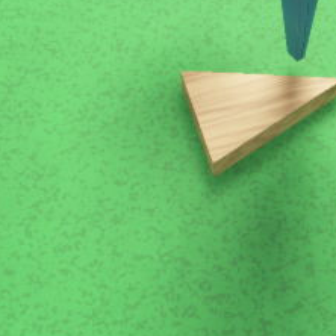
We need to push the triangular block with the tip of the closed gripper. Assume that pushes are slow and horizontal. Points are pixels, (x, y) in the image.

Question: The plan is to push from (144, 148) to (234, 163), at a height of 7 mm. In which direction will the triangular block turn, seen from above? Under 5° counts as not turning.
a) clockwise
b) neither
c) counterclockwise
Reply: c
